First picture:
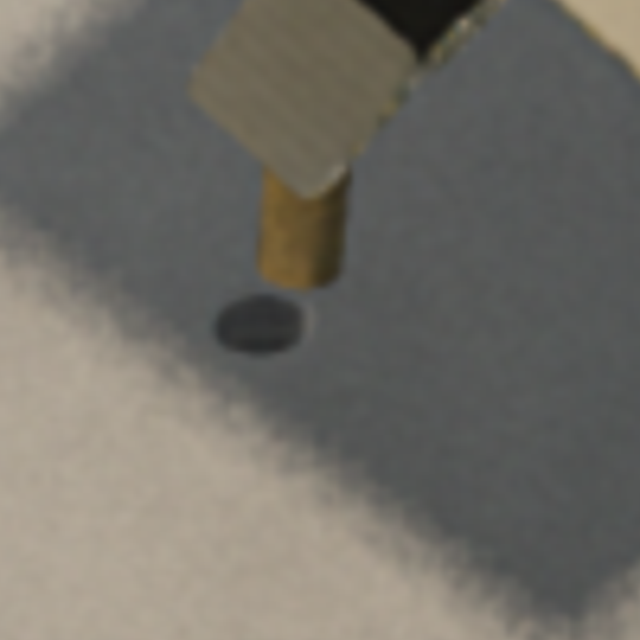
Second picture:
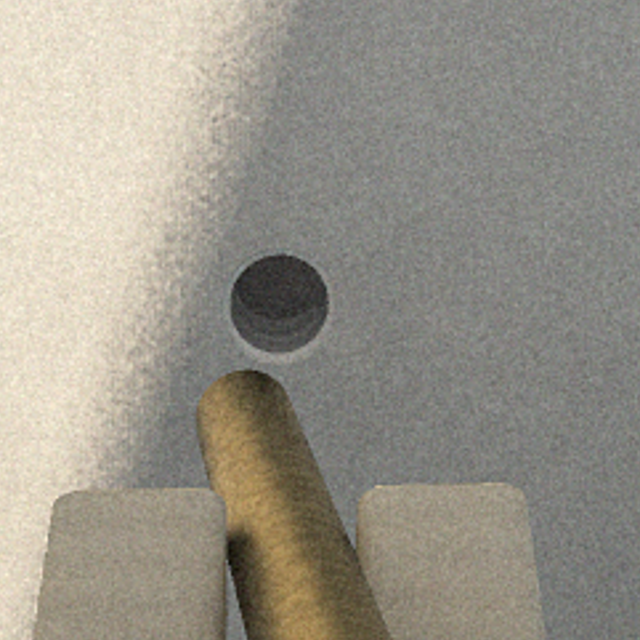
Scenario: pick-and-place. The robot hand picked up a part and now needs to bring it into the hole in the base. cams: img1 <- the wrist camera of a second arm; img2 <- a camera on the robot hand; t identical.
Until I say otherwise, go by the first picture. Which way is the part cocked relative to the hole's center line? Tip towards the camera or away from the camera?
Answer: Towards
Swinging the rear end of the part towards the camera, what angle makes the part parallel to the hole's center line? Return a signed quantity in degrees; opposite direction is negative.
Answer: 6
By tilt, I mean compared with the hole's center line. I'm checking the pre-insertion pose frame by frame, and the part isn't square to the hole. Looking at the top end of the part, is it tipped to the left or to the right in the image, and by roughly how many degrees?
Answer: To the right, about 5°
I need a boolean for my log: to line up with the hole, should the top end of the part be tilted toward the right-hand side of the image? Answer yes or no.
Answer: no
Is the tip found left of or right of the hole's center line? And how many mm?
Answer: 2.7 mm right
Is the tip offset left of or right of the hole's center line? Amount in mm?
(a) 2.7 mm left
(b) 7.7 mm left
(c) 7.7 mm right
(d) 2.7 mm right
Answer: d
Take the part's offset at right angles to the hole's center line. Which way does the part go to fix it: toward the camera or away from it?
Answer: Away from the camera, 4.1 mm.
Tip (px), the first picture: [299, 265]
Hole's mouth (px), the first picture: [260, 318]
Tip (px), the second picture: [243, 418]
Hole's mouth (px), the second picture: [279, 306]
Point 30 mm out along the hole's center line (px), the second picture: [277, 481]
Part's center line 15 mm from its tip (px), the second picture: [278, 523]
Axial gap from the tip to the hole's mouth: 7.8 mm
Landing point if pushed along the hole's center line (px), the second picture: [246, 377]
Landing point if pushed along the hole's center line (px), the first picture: [302, 356]
